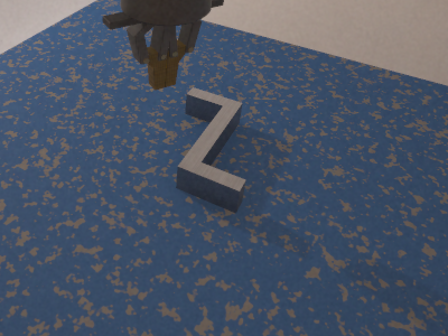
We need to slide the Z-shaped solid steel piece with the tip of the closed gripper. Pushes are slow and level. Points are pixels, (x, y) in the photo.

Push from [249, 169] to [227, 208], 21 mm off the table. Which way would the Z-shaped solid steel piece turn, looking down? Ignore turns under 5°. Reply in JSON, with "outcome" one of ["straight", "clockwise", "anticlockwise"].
{"outcome": "clockwise"}

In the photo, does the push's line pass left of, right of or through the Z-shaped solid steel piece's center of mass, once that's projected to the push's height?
Right of it

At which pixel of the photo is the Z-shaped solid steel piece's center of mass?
[211, 142]
